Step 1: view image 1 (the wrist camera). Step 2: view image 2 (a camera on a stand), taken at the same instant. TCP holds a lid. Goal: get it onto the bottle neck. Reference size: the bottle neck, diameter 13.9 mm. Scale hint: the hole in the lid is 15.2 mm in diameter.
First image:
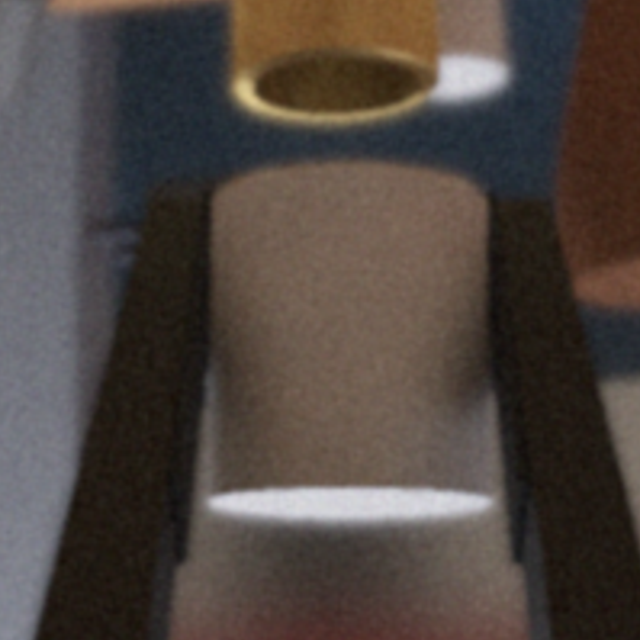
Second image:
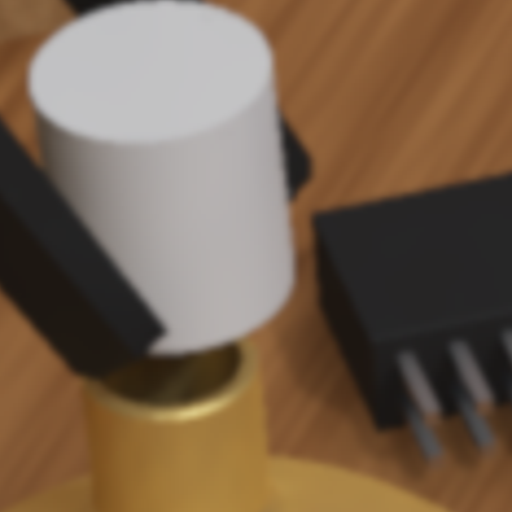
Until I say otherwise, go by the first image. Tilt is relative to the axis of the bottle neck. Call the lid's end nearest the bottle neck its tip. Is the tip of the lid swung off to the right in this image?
Yes.

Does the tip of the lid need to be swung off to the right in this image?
No.

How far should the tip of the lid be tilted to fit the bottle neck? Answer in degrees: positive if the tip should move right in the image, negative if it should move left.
-2°

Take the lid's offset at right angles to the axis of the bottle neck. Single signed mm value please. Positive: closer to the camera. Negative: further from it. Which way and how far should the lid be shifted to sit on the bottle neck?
1.1

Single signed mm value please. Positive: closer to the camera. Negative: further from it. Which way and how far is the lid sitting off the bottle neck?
-1.1

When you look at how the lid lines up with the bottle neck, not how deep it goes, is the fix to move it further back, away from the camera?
No
